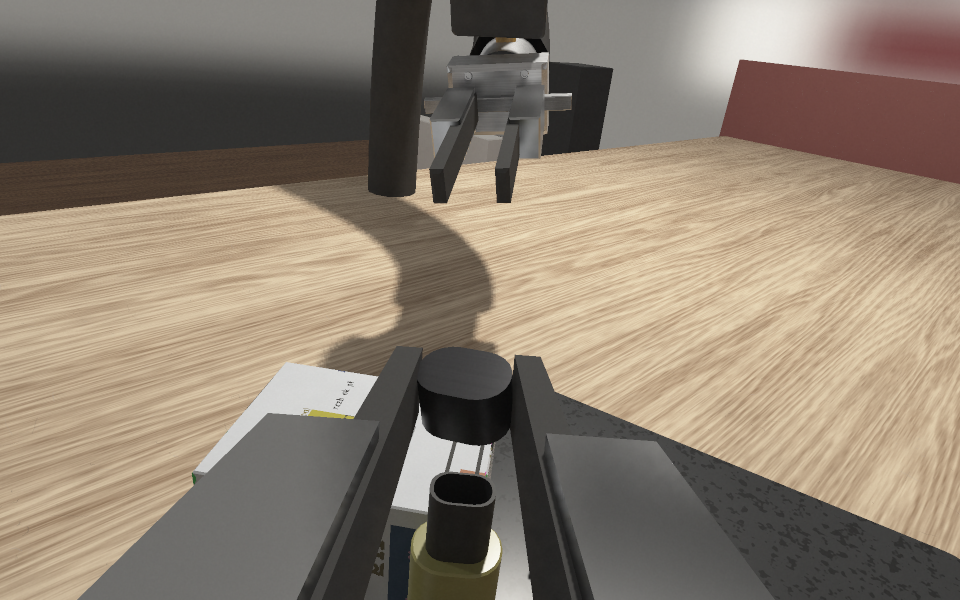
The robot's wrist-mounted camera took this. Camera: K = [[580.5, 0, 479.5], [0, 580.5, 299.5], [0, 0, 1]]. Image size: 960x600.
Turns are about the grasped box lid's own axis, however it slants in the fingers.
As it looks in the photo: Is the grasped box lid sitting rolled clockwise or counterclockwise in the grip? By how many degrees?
16° clockwise
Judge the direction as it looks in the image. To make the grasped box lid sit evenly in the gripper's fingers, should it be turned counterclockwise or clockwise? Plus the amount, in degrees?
16° counterclockwise
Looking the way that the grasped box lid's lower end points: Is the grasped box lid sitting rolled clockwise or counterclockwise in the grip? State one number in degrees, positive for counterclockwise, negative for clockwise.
-16
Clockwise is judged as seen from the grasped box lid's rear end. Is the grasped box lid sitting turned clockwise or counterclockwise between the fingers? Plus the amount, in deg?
16° clockwise
